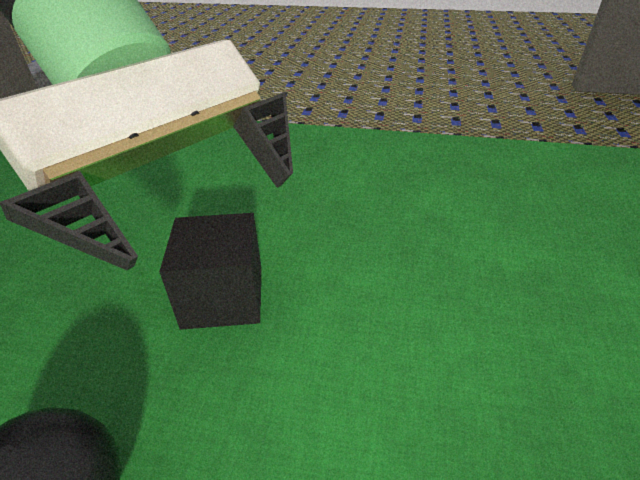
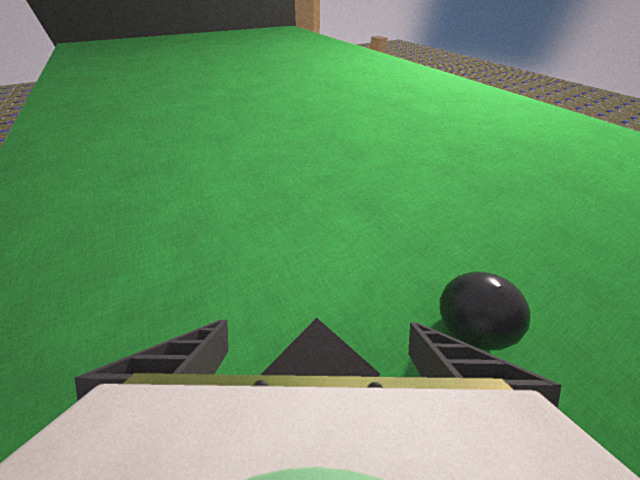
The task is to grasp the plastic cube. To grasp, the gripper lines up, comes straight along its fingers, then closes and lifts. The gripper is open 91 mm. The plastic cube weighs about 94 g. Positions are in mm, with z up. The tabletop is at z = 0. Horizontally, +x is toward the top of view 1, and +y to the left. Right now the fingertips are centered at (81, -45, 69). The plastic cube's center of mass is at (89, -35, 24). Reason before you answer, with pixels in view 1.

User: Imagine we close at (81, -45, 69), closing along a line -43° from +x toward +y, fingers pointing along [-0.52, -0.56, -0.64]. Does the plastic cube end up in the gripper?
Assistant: Open fingertips: (136, 261) and (282, 181)
Their height above the table: 69 mm
Way in: clear.
Between the pads: nothing. They close 20 mm to the side of it.
Answer: No
